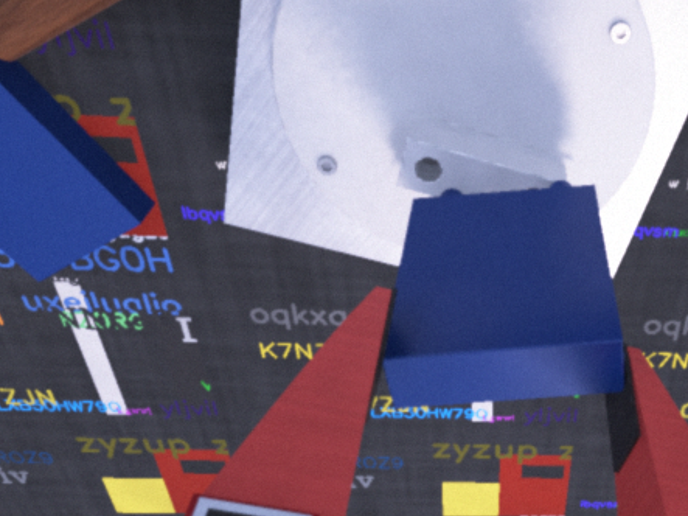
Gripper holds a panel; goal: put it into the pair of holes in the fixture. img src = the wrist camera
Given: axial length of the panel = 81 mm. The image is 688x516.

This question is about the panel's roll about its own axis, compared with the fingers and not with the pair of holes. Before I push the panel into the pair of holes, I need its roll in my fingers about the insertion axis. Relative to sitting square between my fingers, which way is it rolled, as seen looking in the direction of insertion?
Counterclockwise
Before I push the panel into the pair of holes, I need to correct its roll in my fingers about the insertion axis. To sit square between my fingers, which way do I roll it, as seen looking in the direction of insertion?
Clockwise
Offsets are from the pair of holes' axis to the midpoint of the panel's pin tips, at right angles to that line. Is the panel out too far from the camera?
Yes
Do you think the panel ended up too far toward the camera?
No
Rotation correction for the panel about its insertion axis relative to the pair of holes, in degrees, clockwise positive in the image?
+22
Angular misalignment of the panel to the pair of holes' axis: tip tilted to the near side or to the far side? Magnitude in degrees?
0 degrees
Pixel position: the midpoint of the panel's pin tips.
(506, 194)
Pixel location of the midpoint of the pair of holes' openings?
(482, 185)
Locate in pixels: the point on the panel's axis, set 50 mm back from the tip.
(505, 292)
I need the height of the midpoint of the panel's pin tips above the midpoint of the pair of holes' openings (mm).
0.9 mm
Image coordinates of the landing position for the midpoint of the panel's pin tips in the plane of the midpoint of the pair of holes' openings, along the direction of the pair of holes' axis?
(506, 193)
